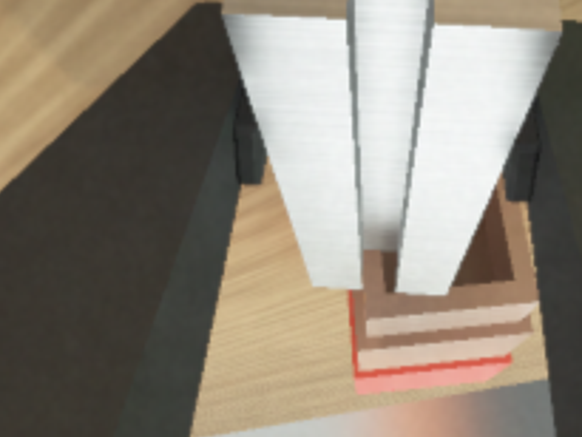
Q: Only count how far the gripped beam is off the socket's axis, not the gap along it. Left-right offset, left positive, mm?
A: 10.0 mm

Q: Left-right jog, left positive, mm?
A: -10.0 mm

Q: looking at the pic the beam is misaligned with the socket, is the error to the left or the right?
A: to the left

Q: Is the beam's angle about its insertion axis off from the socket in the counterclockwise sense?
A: No.

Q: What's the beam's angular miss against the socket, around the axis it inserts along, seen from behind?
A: 8.9 degrees clockwise

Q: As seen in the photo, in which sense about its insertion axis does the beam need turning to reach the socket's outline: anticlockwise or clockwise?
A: anticlockwise

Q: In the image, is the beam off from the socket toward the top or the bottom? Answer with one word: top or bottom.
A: bottom

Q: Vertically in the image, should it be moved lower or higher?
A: Higher

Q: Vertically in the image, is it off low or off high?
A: Low
